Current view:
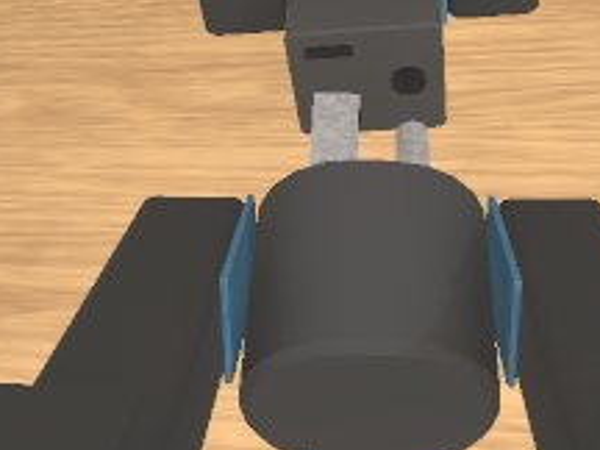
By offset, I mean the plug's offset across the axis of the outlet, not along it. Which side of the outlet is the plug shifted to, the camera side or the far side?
The far side, 4.1 mm.

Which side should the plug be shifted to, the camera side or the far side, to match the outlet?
The camera side, 4.1 mm.

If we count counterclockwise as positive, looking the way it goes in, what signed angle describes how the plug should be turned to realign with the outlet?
8°
